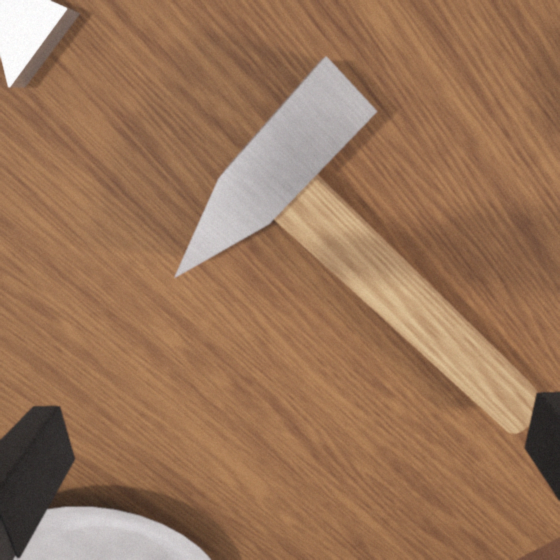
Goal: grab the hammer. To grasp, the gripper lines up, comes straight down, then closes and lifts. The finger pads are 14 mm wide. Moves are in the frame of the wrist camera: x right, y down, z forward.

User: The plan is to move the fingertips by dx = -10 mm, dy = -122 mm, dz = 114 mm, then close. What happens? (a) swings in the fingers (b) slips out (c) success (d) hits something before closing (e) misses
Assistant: b
